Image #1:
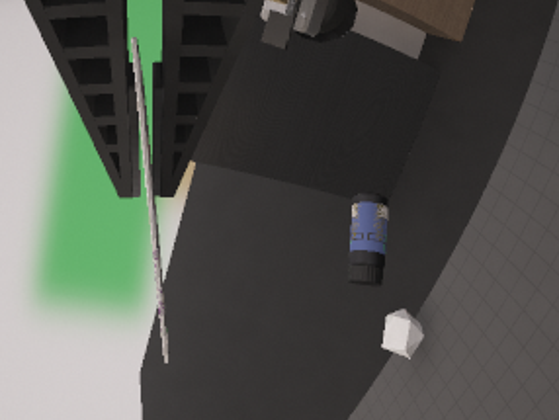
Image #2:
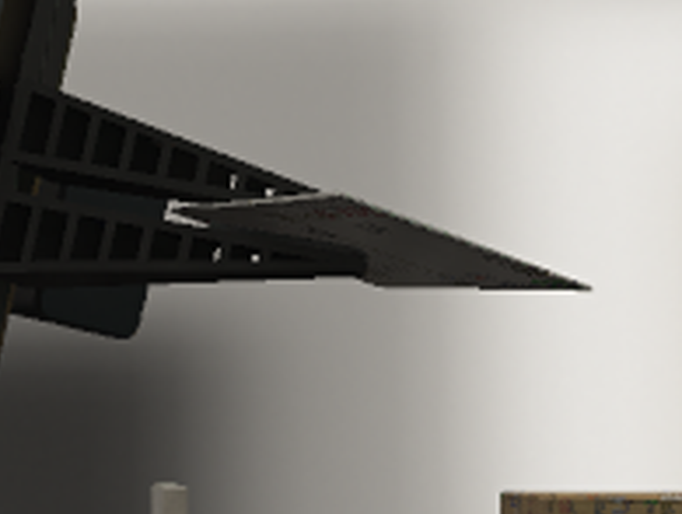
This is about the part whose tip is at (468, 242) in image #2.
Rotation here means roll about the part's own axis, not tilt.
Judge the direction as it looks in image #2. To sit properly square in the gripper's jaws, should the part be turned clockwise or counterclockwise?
counterclockwise

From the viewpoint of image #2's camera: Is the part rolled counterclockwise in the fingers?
no

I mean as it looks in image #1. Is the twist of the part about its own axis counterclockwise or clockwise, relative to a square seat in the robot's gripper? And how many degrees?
counterclockwise, 5 degrees

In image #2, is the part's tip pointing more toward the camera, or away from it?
toward
